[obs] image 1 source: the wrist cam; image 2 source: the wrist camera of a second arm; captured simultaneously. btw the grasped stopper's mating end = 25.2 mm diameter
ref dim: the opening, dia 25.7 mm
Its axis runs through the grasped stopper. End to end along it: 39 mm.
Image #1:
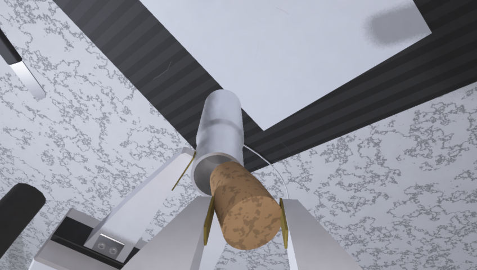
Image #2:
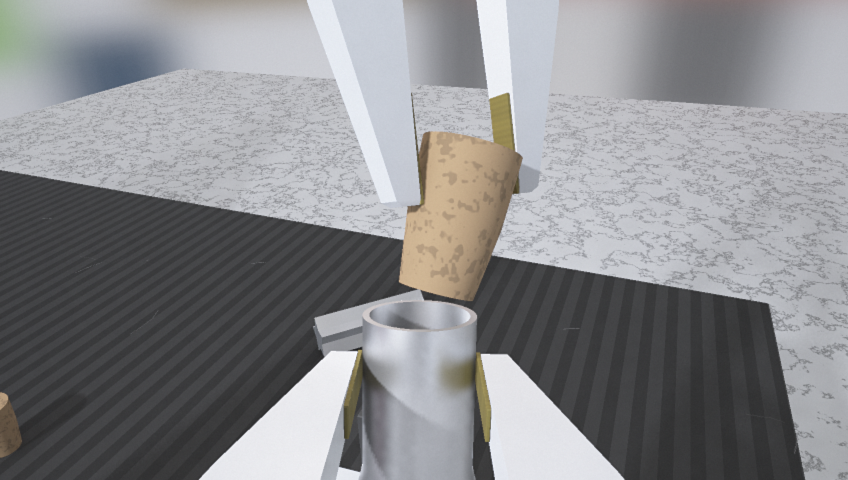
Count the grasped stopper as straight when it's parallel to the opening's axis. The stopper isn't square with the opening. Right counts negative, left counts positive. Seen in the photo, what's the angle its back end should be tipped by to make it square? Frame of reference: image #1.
15.9°

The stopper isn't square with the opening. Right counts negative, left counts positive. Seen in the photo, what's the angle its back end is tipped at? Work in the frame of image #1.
-15.9°

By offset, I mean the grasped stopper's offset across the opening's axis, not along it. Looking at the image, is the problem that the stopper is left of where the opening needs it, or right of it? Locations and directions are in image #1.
It's right of it.

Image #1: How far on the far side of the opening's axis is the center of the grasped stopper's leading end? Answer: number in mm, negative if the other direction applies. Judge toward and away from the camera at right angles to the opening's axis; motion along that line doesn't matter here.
-2.0
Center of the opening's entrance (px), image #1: (217, 176)
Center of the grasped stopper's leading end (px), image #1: (228, 178)
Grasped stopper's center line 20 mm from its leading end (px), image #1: (239, 199)
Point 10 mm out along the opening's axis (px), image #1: (216, 186)
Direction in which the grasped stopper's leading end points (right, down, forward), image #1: [-0.28, -0.36, 0.89]
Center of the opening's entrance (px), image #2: (419, 314)
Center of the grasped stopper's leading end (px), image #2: (435, 290)
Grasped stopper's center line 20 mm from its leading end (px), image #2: (454, 216)
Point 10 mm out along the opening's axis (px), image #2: (420, 275)
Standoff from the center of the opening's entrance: 5.1 mm
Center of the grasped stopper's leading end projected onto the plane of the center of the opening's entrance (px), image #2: (435, 309)
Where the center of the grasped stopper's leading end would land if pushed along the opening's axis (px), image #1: (228, 173)
